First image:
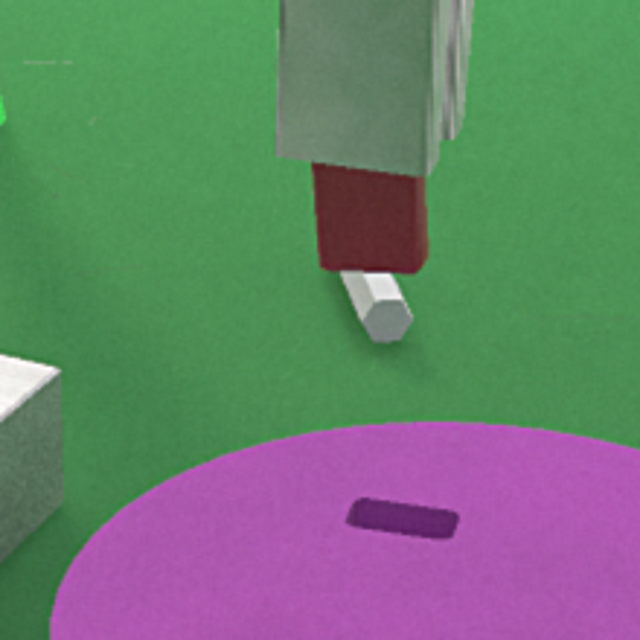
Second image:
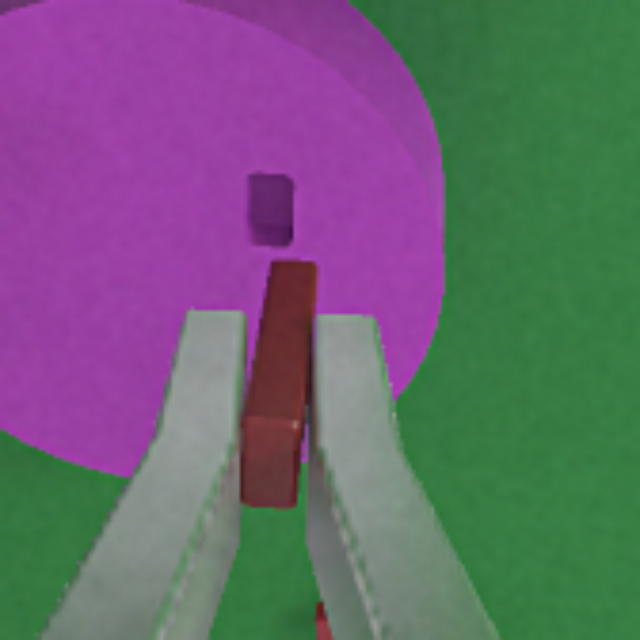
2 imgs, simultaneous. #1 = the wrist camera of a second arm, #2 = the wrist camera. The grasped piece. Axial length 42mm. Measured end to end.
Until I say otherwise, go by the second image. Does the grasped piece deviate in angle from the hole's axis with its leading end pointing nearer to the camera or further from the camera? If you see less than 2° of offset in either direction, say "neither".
further

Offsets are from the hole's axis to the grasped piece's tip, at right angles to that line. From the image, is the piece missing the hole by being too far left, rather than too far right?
No

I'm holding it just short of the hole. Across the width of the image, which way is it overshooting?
To the right.

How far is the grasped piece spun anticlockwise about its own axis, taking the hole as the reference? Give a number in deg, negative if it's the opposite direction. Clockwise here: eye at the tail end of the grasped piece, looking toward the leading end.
0

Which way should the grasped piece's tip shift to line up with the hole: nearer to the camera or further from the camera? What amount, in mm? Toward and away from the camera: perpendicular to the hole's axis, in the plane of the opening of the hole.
8.2 mm further

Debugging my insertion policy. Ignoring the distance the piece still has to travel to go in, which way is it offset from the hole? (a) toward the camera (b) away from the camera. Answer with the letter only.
a
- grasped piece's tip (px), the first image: (374, 264)
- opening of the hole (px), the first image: (403, 518)
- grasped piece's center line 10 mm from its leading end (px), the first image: (370, 195)
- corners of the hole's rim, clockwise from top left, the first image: (355, 496), (462, 512), (451, 542), (342, 525)
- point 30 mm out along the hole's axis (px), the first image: (414, 328)
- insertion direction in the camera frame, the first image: [-0.09, 0.86, 0.50]
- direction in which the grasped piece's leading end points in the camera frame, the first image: [0.01, 0.88, 0.47]
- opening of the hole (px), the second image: (269, 211)
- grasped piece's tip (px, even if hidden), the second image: (293, 298)
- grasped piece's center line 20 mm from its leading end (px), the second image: (282, 372)
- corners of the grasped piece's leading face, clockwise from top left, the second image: (274, 260), (315, 263), (310, 336), (271, 333)
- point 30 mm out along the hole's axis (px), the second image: (248, 312)
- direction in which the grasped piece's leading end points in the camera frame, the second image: [0.05, -0.38, 0.92]
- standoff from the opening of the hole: 35.1 mm
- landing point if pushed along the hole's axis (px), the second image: (312, 179)
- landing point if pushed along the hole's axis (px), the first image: (363, 486)
